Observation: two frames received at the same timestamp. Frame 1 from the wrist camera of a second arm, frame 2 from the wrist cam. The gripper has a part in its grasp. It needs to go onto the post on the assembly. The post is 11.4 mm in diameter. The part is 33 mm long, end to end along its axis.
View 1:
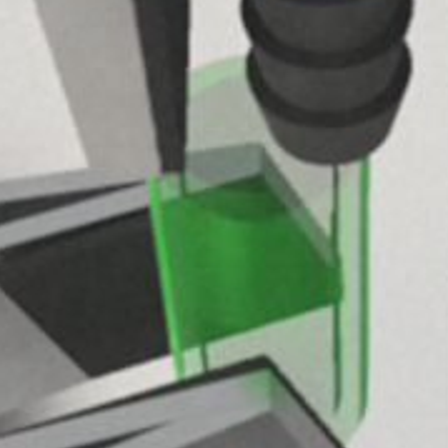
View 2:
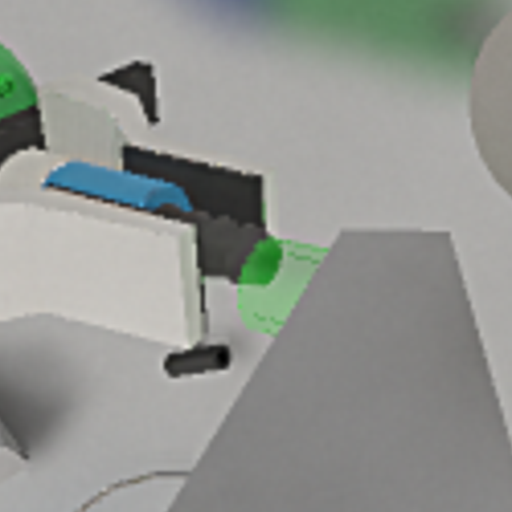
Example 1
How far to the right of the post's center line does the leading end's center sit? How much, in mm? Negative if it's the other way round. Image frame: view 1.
-5
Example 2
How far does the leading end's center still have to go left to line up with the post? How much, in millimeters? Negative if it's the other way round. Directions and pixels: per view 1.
-5
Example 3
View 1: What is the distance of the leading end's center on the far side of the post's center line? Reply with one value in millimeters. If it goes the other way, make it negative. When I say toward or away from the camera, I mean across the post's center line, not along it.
1
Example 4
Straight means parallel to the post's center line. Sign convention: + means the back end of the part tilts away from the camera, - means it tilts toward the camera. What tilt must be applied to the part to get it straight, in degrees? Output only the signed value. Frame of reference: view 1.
+3
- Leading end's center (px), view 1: (255, 130)
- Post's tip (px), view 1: (330, 117)
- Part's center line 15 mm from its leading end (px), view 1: (264, 262)
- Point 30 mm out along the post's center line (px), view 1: (338, 348)
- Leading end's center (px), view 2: (264, 283)
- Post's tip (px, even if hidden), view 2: (269, 261)
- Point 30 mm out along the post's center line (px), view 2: (425, 303)
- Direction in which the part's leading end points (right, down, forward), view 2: [-0.92, -0.18, 0.36]
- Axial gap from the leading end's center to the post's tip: 2 mm
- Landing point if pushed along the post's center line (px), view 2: (252, 280)
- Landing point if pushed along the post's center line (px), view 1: (253, 109)
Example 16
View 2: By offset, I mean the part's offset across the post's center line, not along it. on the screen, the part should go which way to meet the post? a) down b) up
b
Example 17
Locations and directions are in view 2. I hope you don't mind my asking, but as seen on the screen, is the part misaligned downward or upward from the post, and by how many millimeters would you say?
Downward, 4 mm
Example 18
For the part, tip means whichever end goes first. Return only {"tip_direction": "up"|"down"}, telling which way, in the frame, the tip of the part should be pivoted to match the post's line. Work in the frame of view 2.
{"tip_direction": "up"}
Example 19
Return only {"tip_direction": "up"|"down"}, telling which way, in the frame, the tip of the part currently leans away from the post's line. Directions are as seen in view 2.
{"tip_direction": "down"}
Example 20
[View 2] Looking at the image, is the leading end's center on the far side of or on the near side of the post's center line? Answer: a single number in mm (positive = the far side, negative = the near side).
-4
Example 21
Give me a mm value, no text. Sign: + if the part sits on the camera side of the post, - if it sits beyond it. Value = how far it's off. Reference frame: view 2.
4
